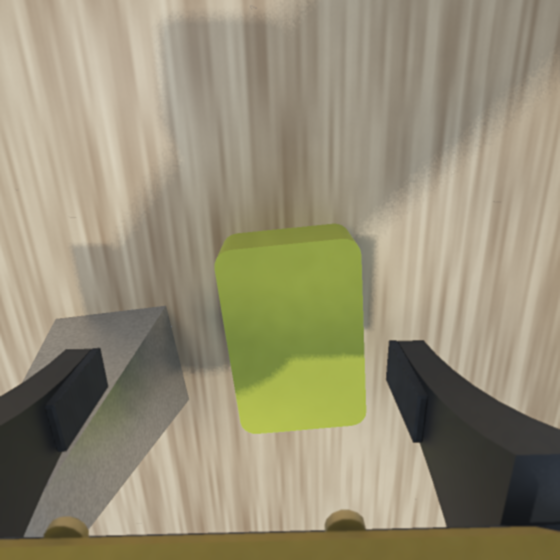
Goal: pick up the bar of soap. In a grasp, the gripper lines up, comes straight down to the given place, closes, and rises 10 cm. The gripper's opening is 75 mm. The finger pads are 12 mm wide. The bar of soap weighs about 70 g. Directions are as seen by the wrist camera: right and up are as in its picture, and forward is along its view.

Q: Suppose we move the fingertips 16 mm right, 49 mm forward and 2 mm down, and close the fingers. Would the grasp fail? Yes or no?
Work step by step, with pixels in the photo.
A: Open fingertips: (201, 344) and (394, 339)
Their height above the table: 15 mm
Way in: clear.
The fingers overlap it by 7 mm from their tips.
Width at the pads: 50 mm
Once gripped, the pads press on it head-on.
Weight: about 70 g
Center of mass: (294, 331), 2 mm horizontally from the middle of where it's gripped
The pads can hold that.
Answer: No

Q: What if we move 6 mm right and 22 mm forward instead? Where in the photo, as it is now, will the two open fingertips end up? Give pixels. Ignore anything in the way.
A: (152, 352) and (386, 346)

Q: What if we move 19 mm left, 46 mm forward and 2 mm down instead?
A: (106, 346) and (304, 341)

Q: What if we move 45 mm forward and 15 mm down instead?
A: (155, 381) and (354, 376)

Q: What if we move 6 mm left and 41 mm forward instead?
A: (136, 343) and (340, 337)

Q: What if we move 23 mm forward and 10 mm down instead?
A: (136, 382) and (367, 376)

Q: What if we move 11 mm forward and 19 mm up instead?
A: (121, 295) and (377, 289)
